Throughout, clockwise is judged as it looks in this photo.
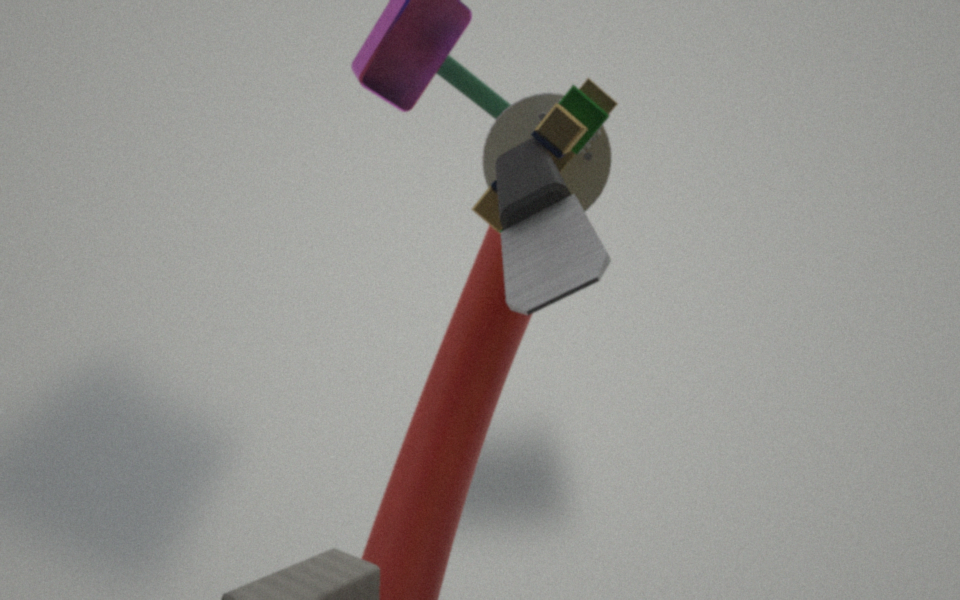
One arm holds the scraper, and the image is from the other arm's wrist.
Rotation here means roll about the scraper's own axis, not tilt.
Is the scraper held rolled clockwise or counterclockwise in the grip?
Clockwise
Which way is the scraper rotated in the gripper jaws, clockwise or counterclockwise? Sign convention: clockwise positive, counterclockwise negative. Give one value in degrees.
+23
